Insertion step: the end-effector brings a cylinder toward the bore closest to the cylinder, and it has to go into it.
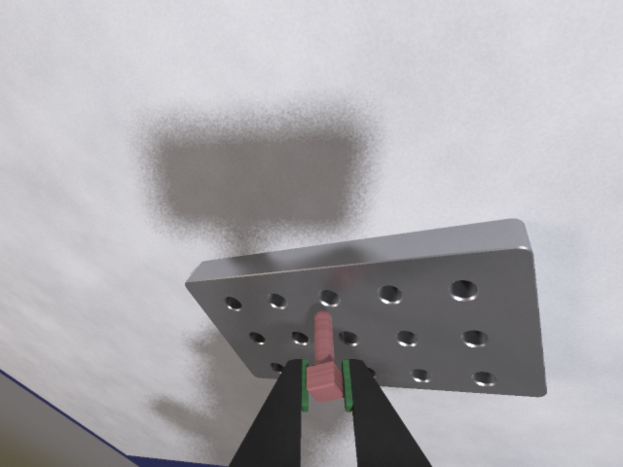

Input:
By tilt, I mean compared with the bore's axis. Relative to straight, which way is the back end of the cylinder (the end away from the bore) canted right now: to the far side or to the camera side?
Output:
Camera side

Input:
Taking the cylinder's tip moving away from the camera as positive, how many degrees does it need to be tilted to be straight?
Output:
-4.3°

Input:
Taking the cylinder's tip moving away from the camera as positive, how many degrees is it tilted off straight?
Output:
4.3°

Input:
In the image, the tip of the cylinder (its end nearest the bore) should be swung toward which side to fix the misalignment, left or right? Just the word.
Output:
right

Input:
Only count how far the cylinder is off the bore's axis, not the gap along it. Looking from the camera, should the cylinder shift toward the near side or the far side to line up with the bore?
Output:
Near side

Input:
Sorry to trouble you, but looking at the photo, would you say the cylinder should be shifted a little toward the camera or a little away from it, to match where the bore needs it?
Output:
toward

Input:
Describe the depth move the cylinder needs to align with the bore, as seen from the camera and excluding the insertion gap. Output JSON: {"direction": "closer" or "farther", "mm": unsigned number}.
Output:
{"direction": "closer", "mm": 1.6}
